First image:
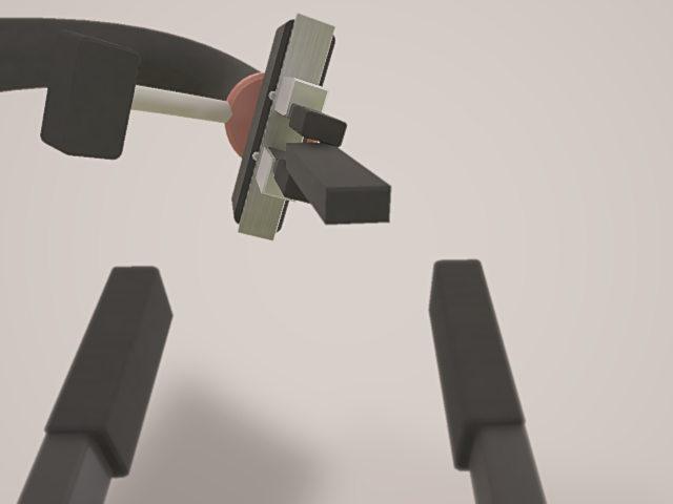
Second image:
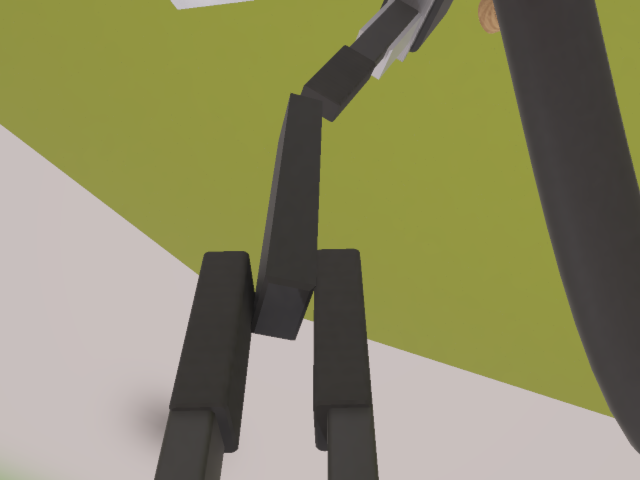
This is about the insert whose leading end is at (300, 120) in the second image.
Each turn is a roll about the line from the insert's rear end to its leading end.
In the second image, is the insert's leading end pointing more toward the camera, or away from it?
Away
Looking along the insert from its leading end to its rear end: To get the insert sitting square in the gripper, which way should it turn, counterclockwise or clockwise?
Clockwise
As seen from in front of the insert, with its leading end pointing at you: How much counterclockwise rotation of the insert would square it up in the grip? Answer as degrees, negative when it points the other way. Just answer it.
-16
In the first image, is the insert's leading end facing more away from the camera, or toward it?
Toward
